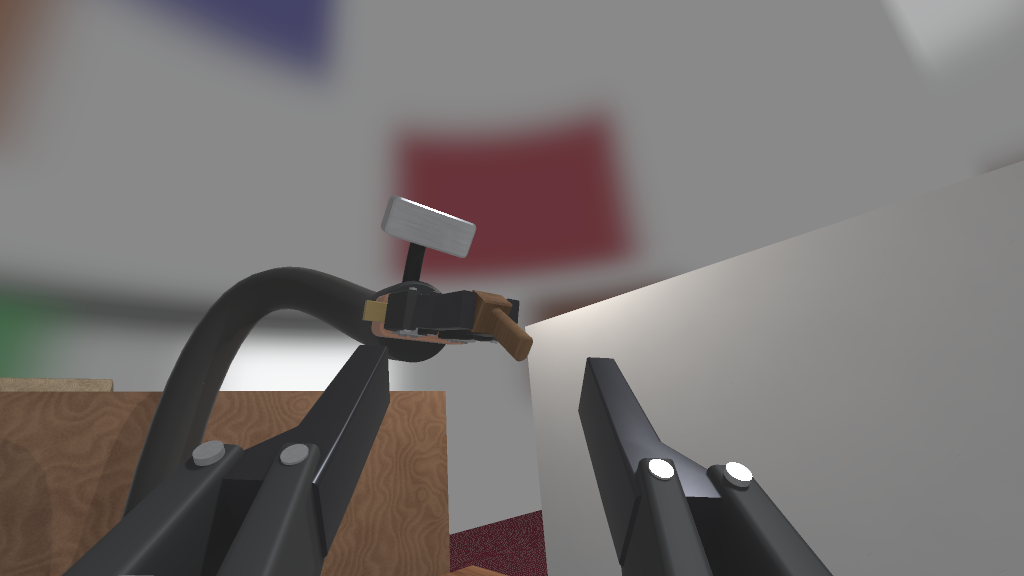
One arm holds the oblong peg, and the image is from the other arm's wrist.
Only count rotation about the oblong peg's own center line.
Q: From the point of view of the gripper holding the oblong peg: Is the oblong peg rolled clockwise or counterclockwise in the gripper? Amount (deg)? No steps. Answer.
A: counterclockwise, 0.6°
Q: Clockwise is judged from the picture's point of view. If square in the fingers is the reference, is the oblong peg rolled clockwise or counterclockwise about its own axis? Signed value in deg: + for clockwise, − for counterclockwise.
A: 0.6
